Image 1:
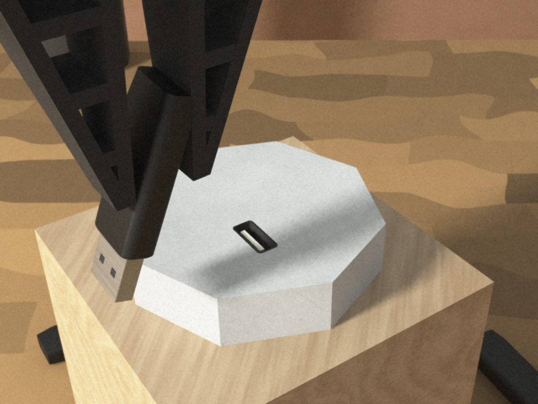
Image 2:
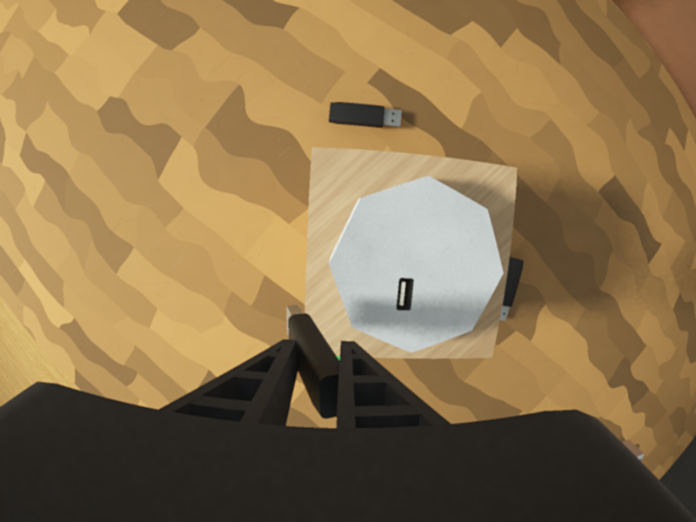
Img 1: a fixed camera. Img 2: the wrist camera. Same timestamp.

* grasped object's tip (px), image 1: (110, 285)
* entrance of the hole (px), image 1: (254, 236)
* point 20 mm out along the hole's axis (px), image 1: (252, 172)
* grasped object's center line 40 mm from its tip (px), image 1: (155, 122)
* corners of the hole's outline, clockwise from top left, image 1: (233, 227), (250, 221), (277, 245), (259, 252)
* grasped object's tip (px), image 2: (292, 319)
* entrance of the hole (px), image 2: (405, 294)
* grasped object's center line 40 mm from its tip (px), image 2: (323, 378)
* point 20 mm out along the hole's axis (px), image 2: (414, 310)
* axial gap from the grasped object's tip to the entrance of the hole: 11.2 mm
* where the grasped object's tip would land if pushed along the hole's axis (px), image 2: (296, 310)
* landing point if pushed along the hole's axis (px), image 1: (117, 322)
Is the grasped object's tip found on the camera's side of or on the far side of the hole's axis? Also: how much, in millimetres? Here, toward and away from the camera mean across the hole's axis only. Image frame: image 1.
camera's side, 26.6 mm
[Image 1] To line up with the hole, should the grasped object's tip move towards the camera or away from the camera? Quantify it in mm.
away, 26.6 mm
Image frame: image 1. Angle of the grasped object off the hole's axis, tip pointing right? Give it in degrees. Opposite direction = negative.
-20
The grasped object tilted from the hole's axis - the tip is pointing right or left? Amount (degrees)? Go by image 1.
left, 20°
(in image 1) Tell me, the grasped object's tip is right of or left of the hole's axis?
left
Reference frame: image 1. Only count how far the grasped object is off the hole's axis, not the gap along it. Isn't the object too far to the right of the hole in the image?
No
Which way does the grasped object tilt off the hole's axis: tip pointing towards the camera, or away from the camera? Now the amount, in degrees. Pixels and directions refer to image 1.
towards, 6°
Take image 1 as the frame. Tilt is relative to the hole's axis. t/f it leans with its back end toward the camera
false
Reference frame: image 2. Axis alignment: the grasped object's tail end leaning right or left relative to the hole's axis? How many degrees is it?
right, 20°
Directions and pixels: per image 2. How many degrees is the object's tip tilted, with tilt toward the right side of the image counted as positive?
-20°
